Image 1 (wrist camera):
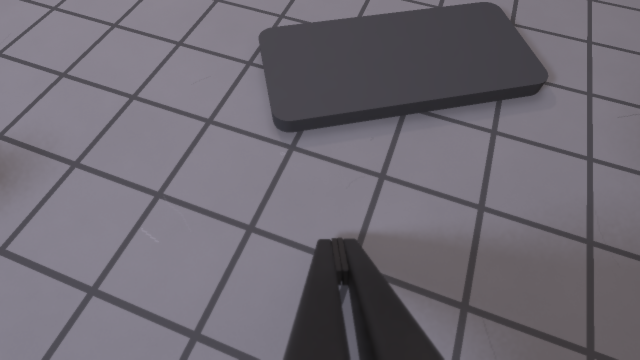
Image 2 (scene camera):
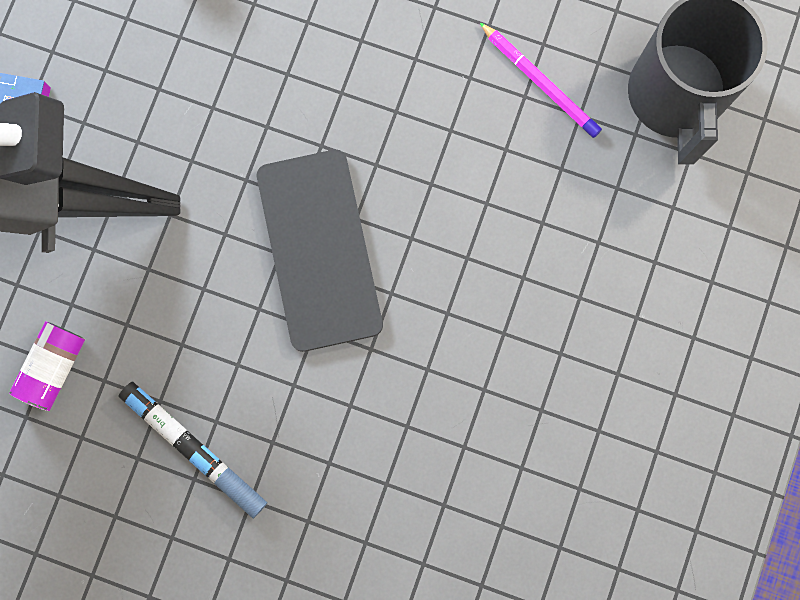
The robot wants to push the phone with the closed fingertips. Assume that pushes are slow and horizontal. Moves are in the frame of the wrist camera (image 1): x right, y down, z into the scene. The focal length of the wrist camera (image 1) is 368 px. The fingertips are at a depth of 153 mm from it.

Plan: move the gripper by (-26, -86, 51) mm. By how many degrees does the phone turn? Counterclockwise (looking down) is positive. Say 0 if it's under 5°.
-21
